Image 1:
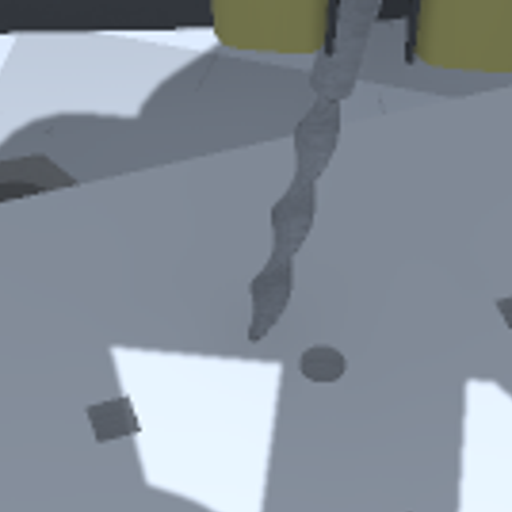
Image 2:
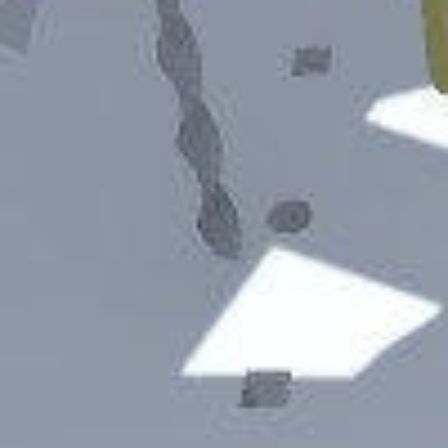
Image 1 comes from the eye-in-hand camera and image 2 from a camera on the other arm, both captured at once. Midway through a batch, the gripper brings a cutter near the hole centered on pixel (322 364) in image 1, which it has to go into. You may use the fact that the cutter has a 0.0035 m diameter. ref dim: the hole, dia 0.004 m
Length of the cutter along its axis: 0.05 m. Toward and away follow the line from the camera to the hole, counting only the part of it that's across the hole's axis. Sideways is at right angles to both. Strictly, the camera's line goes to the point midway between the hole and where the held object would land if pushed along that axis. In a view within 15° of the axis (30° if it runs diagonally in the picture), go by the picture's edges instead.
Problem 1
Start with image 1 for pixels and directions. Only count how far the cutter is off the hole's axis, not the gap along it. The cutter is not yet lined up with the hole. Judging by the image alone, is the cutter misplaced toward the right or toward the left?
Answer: Toward the left
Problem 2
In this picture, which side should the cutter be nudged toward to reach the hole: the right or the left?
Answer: It should be nudged toward the right.
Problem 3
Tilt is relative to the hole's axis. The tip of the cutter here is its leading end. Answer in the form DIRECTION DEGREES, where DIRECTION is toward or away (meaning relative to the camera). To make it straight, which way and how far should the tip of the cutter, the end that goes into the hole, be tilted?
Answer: away 4.8
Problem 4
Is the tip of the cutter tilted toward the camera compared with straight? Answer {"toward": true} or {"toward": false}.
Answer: {"toward": true}
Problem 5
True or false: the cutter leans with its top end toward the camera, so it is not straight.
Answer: False
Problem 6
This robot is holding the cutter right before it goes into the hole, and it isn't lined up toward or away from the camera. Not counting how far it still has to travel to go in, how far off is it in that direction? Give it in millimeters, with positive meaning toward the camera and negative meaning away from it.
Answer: -3.1 mm
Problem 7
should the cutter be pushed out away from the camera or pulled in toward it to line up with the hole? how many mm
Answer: pulled in toward the camera, 3.1 mm
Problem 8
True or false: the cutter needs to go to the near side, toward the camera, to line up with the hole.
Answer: True
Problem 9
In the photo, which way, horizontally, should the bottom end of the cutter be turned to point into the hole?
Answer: Right
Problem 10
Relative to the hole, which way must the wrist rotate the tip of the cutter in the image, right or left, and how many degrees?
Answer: Right, 10.0 degrees
